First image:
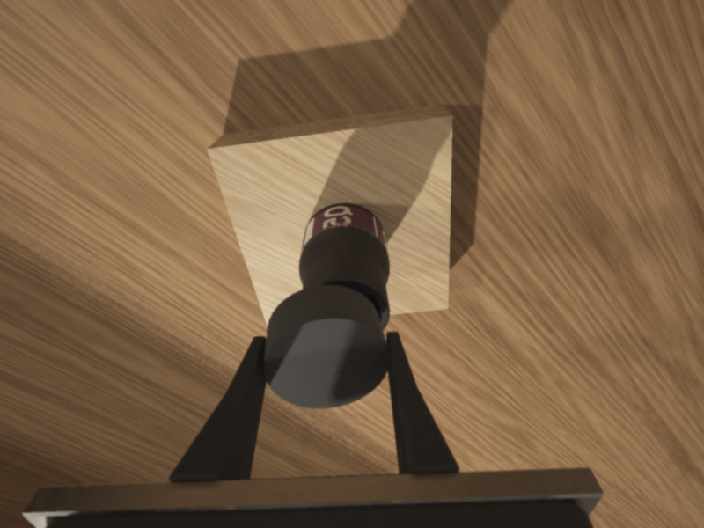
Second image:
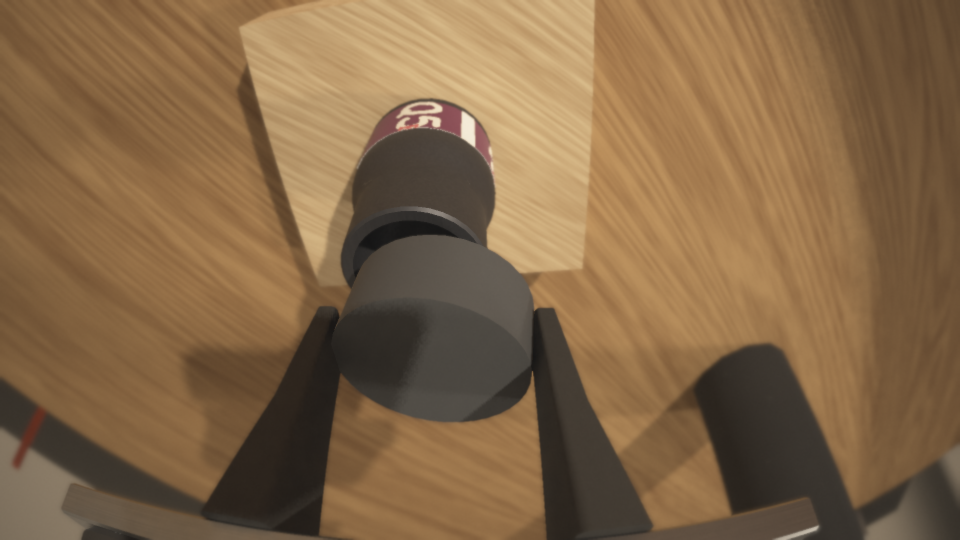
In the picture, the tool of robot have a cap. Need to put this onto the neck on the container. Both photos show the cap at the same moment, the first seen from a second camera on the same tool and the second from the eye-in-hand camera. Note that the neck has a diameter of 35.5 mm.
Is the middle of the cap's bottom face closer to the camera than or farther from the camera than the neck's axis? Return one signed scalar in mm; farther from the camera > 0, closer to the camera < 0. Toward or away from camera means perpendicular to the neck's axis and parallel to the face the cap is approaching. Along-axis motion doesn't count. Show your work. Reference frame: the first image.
The first image: leading end at (324,330), neck at (344,316)
The second image: leading end at (443,306), neck at (413,271)
Let g be the gap along the axis, d the offset away from the first image's camera, and s the offset to the right in the first image
s ≈ -7.4 mm
In the first image it looks 5.1 mm out along the axis: 0.66 g + 0.75 d + 0.03 s = 5.1
In the second image it looks 7.0 mm out along the axis: 0.65 g - 0.75 d + 0.06 s = 7.0
Solving: g = 9.7 mm, d = -1.5 mm
Answer: -1.5
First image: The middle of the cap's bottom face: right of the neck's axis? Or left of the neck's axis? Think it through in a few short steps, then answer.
Leading end at (324,330), neck at (344,316)
Gap along the axis ≈ 9.7 mm
Pushed straight on, it lands at (325,312)
Its miss has a component of 19.3 px left
Scale that way ≈ 2.6 px/mm
Offset = 19.3 / 2.6 = 7.4 mm
Answer: Left
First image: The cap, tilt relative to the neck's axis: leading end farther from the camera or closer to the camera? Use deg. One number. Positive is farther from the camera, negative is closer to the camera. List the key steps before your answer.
Leading end at (324,330)
10 mm back along its center line: (326,350)
If it were straight, that would be at (322,351)
The difference has a component of 0.7 px closer to the camera
At about 2.09 px/mm, that's 0.7 / 2.09 = 0.3 mm
Its back end leans asin(0.3 / 10) = 2° that way, so its leading end points farther from the camera
Answer: 2
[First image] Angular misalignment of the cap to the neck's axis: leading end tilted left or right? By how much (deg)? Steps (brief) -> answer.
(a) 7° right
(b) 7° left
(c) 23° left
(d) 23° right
Leading end at (324,330)
10 mm back along its center line: (326,350)
If it were straight, that would be at (322,351)
The difference has a component of 3.7 px right
At about 2.96 px/mm, that's 3.7 / 2.96 = 1.2 mm
Its back end leans asin(1.2 / 10) = 7° that way, so its leading end points left
Answer: b
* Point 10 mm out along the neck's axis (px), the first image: (344,334)
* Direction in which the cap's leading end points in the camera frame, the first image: [-0.14, -0.52, 0.84]
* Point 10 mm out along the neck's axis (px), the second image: (409,300)
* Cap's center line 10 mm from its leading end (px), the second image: (435,340)
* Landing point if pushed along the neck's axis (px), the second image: (444,278)
